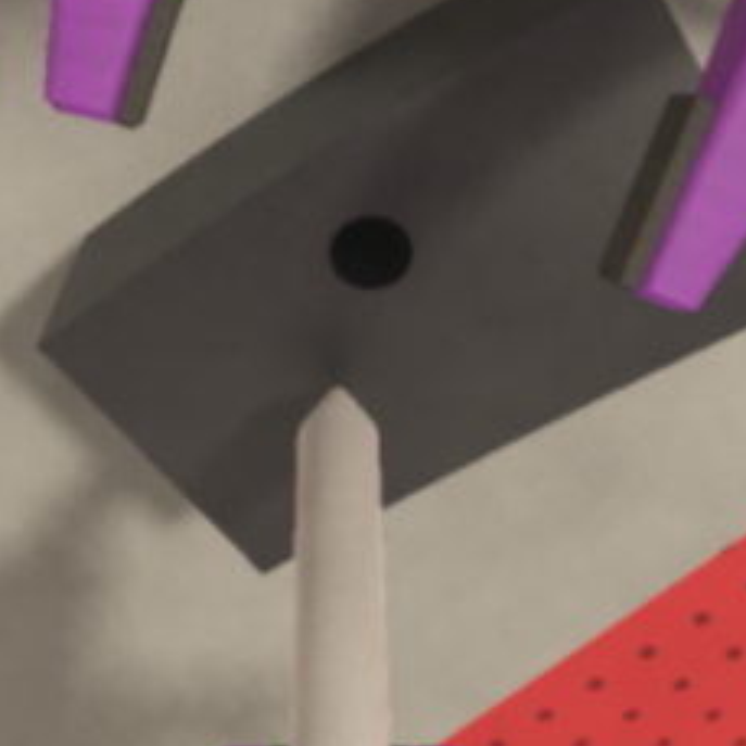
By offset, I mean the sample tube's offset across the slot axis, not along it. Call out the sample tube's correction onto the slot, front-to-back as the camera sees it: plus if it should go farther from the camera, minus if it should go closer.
-18.4 mm
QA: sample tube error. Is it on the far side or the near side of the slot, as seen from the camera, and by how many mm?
Far side, 18.4 mm
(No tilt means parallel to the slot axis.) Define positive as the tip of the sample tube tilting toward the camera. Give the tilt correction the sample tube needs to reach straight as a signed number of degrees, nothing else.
-6.2
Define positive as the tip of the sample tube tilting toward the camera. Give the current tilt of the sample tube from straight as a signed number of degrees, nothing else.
6.2
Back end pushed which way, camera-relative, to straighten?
Toward the camera.
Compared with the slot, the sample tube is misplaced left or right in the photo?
Left
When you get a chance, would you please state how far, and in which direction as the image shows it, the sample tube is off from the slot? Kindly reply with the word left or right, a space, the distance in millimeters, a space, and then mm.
left 4.9 mm
